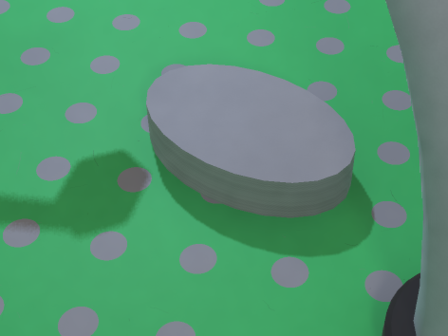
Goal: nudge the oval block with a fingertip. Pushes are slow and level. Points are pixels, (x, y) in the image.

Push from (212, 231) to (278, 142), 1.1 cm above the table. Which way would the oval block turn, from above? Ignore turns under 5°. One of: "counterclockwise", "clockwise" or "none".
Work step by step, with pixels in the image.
In the image, it goes mostly up.
The center of mass is at (247, 136). Projected to the push's height, it's at (247, 141).
The push's line passes right of the center of mass.
Pushing up, right of the center of mass, turns it counterclockwise.
Answer: counterclockwise
